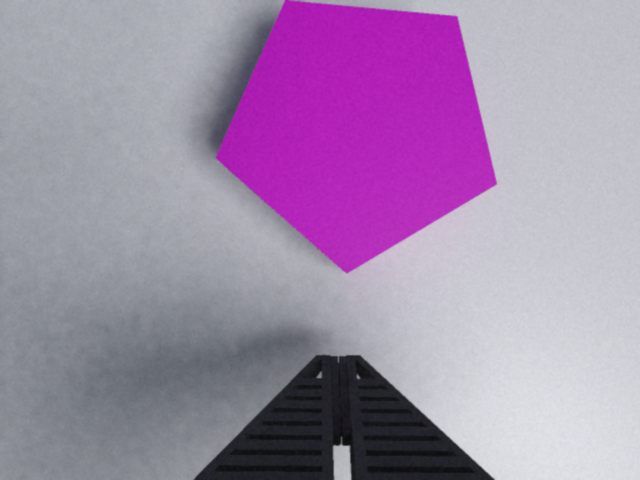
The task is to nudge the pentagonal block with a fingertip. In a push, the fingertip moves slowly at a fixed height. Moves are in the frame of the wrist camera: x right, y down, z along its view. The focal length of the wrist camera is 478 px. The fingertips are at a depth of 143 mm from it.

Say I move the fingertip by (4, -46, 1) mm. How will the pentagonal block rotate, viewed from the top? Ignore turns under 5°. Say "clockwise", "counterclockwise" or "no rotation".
no rotation

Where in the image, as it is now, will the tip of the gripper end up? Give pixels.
(350, 208)

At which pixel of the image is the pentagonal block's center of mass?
(357, 135)

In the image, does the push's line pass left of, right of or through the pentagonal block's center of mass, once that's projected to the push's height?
Through it
